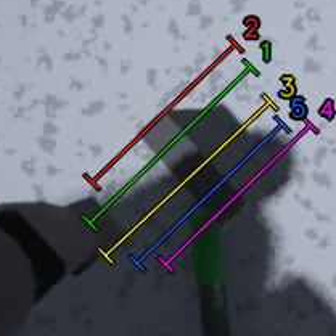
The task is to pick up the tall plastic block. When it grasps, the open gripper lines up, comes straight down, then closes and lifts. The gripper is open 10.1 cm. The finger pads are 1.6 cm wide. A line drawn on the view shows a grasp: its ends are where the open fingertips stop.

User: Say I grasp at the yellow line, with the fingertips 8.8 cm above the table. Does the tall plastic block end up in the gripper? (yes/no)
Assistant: no
